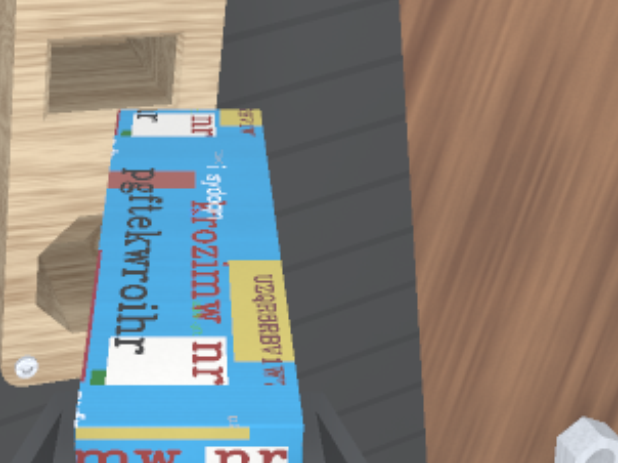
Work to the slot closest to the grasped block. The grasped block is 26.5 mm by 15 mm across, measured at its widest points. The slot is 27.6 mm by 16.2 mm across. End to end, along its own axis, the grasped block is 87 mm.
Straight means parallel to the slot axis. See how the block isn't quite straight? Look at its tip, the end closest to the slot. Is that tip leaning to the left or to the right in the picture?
Right
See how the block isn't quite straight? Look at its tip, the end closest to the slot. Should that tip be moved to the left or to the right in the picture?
Left
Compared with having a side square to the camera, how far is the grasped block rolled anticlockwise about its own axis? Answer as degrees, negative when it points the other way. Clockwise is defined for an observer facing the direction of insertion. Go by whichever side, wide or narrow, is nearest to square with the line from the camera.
0
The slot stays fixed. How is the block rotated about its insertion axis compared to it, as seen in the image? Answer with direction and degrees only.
counterclockwise 4 degrees
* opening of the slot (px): (114, 76)
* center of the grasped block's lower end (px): (188, 145)
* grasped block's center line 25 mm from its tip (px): (188, 213)
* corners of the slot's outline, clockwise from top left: (52, 44), (179, 37), (173, 107), (49, 116)
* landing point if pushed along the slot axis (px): (137, 74)
